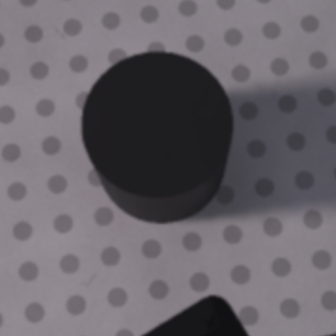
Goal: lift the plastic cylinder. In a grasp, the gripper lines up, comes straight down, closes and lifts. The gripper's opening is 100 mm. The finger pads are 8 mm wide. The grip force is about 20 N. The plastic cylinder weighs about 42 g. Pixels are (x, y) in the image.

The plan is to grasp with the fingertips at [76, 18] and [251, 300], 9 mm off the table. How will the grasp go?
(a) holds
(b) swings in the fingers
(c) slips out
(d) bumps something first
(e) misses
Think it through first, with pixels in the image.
Way in: clear.
The fingers overlap it by 30 mm from their tips.
Width at the pads: 38 mm
Once gripped, the pads press on it head-on.
Weight: about 42 g
Center of mass: [159, 143], 0 mm horizontally from the middle of where it's gripped
The pads can hold that.
Answer: a
